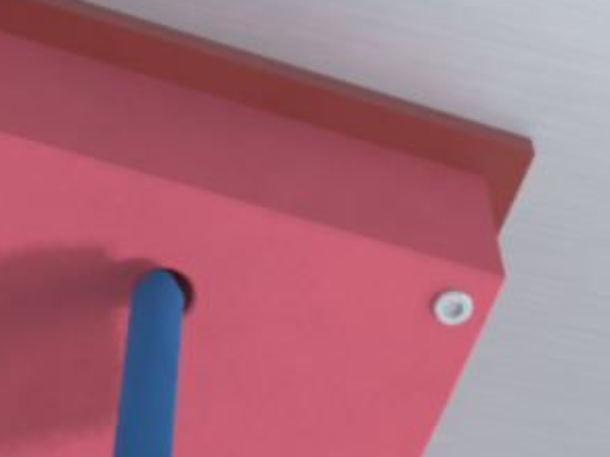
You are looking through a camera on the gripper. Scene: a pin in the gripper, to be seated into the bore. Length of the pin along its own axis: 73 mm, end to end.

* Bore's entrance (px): (164, 295)
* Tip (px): (158, 282)
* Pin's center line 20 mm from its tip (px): (150, 373)
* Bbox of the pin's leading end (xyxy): [143, 269, 173, 295]
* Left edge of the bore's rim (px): (135, 291)
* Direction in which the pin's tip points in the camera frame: [0.00, -0.70, 0.72]
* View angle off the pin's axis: 33°
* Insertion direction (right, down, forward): [0.00, -0.66, 0.75]
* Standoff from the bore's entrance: 2 mm
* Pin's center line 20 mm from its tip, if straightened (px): (149, 367)
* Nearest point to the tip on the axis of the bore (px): (163, 301)
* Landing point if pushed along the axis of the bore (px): (159, 276)
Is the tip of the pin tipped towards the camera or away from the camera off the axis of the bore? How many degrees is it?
3° towards
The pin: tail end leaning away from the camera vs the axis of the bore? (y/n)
Yes
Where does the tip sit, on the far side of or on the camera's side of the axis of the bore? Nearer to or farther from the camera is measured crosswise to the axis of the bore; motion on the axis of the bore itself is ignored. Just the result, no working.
Camera's side
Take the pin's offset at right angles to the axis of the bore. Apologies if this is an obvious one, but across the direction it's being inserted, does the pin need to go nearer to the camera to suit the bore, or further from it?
further
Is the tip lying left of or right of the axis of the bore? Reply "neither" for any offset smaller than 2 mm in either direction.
neither
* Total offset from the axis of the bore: 3 mm
